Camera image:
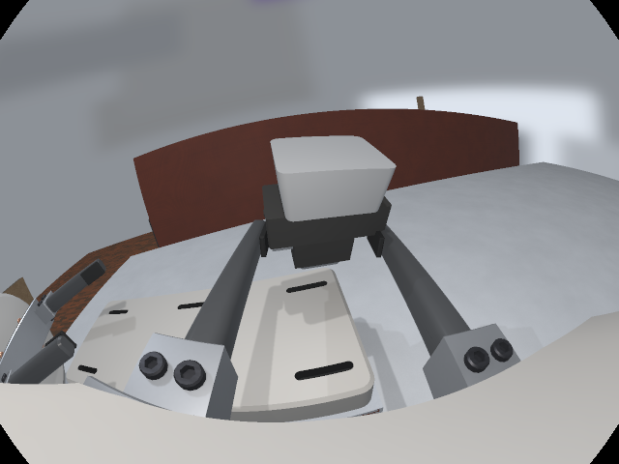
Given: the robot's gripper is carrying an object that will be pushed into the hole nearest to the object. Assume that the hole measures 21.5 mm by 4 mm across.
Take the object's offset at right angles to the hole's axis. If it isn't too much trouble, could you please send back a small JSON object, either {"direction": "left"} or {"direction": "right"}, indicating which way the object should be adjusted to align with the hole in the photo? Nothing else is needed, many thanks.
{"direction": "left"}

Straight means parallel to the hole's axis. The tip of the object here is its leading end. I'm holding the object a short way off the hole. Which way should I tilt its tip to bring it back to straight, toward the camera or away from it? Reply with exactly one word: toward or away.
toward

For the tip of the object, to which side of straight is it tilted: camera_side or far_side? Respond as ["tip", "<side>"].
["tip", "far_side"]

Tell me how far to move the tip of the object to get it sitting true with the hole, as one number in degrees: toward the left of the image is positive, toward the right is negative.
-8.4°

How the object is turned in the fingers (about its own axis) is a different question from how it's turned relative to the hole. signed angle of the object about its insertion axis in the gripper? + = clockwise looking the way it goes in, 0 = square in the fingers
-11.8°

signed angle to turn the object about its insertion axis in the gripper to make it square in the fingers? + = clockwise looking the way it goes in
+11.8°

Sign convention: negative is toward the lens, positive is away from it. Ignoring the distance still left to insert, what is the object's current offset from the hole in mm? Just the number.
3.5

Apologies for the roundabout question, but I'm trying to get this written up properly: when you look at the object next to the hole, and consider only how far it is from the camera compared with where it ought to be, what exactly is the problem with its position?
It's too far from the camera

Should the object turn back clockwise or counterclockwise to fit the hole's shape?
clockwise

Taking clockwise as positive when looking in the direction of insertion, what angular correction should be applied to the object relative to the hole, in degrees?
3.7°
